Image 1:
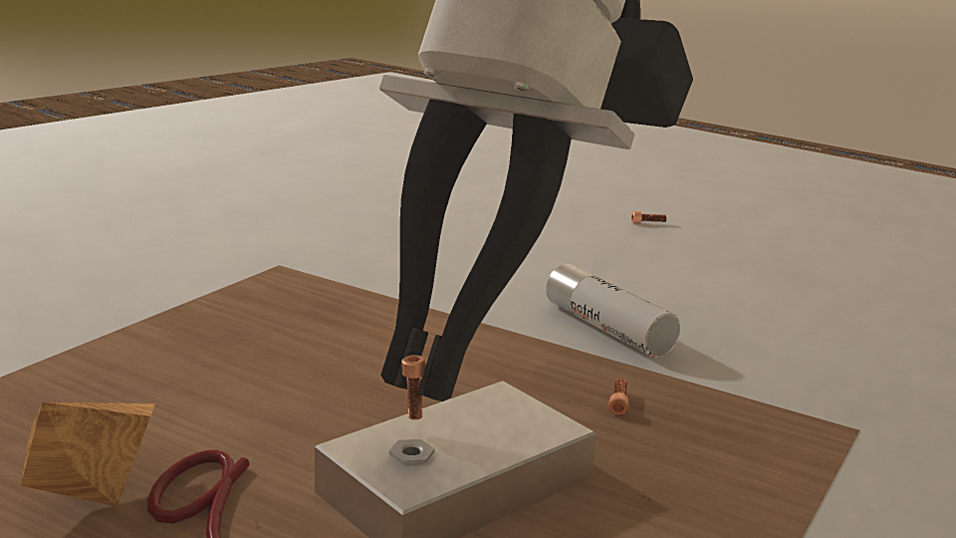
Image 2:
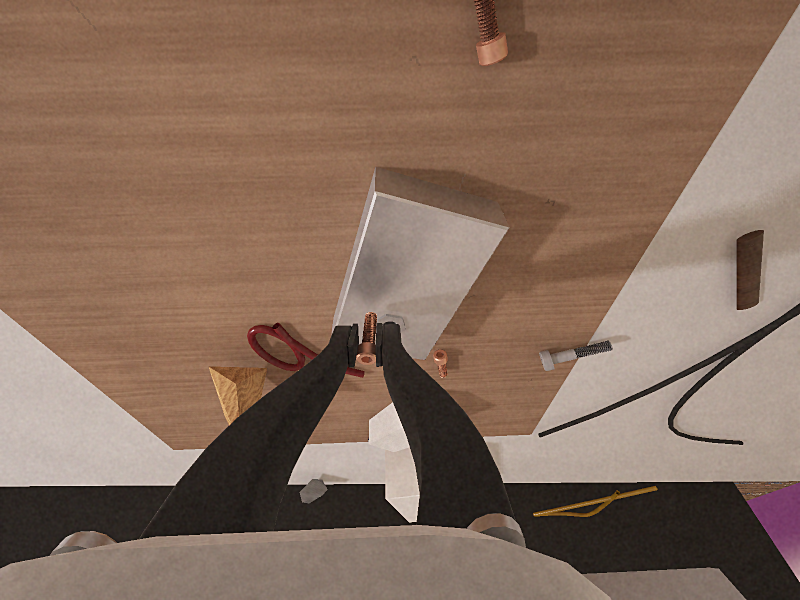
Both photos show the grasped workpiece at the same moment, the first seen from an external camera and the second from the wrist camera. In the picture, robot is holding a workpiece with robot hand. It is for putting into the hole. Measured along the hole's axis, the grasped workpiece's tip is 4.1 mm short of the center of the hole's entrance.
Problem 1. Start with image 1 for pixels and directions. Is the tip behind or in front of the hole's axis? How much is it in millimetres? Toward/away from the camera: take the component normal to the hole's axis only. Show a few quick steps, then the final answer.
Image 1: tip at [415, 416], hole at [411, 449]
Image 2: tip at [371, 315], hole at [389, 326]
Let g be the gap along the axis, d the offset away from image 1's camera, and s the offset to the right in image 1
s ≈ 0.9 mm
In image 1 it looks 10.7 mm out along the axis: 0.86 g + 0.51 d = 10.7
In image 2 it looks -4.7 mm out along the axis: 0.77 g - 0.53 d - 0.36 s = -4.7
Solving: g = 4.1 mm, d = 14.1 mm
So: 14.1 mm behind
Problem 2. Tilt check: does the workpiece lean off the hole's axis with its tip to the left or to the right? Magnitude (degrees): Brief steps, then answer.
Tip at [415, 416]
20 mm back along its center line: [413, 362]
If it were straight, that would be at [417, 362]
The difference has a component of 3.4 px to the left
At about 3.06 px/mm, that's 3.4 / 3.06 = 1.1 mm
Its tail end leans asin(1.1 / 20) = 3° that way, so its tip points to the right
So: 3° right
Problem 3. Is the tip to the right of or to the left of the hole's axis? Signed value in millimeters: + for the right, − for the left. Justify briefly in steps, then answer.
Tip at [415, 416], hole at [411, 449]
Gap along the axis ≈ 4.1 mm
Pushed straight in, it lands at [415, 427]
Its miss has a component of 2.6 px to the right
Scale that way ≈ 3.05 px/mm
Offset = 2.6 / 3.05 = 0.9 mm
So: 0.9
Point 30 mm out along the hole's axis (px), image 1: [414, 365]
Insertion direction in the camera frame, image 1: [-0.04, 0.94, 0.34]
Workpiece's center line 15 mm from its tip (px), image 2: [368, 346]
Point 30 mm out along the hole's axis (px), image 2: [391, 388]
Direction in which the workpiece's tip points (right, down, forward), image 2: [0.02, -0.72, 0.69]
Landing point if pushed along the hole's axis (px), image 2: [371, 308]
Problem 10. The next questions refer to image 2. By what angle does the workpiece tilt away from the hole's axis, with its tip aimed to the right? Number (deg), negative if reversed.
3
